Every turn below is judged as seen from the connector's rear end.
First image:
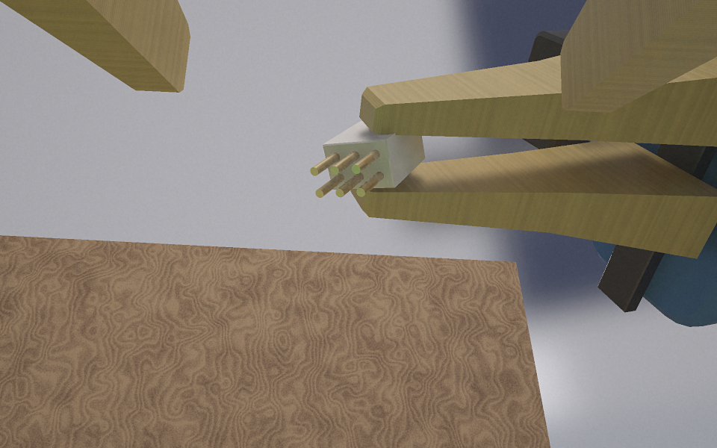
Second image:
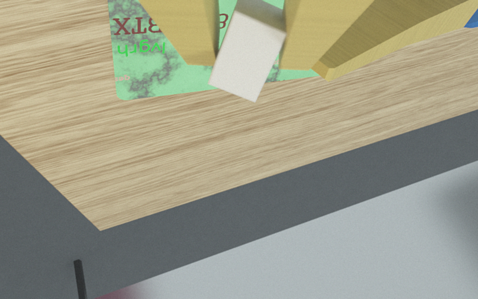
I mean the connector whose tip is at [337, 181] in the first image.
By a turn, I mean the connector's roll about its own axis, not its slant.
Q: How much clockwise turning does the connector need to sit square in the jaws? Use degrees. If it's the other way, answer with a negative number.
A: -20
